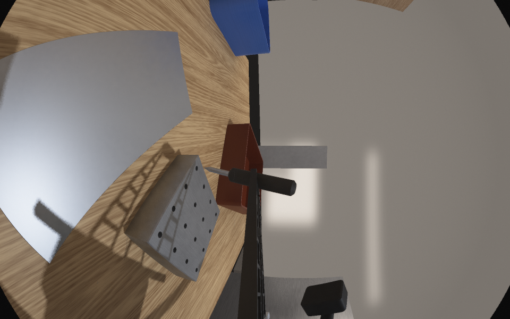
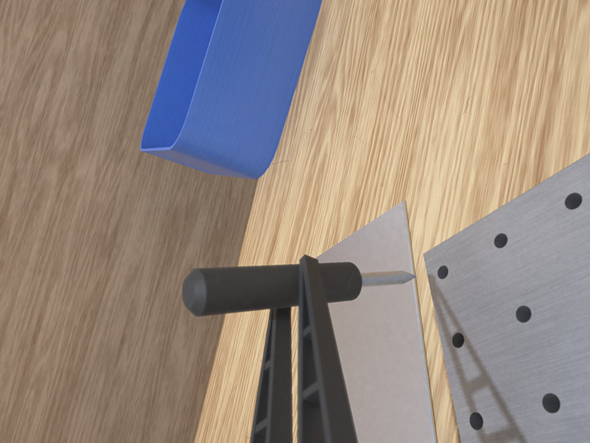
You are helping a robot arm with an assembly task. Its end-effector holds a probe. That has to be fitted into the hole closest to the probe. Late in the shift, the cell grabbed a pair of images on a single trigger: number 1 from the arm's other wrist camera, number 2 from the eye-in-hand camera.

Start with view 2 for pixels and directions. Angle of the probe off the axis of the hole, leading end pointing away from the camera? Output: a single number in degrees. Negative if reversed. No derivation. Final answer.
9
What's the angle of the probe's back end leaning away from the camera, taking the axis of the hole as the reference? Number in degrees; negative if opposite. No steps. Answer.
-9
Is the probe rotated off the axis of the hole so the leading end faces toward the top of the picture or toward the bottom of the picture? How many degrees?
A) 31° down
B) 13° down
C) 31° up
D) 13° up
D
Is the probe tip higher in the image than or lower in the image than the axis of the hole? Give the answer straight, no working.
lower
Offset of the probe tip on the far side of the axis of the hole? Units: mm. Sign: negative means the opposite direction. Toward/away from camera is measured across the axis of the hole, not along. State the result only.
1.1
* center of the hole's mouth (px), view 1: (196, 168)
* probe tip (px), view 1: (204, 167)
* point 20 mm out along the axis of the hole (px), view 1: (216, 169)
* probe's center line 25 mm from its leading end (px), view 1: (227, 173)
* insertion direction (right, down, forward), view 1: [-0.98, -0.01, 0.19]
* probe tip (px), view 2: (415, 276)
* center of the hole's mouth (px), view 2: (442, 272)
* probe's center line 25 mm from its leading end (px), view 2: (361, 280)
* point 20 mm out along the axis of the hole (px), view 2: (399, 258)
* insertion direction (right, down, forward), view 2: [0.85, 0.27, 0.46]
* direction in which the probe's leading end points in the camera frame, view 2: [0.81, 0.02, 0.58]
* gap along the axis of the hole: 10.2 mm
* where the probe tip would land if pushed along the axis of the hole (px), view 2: (437, 282)
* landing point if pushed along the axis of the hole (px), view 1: (194, 167)
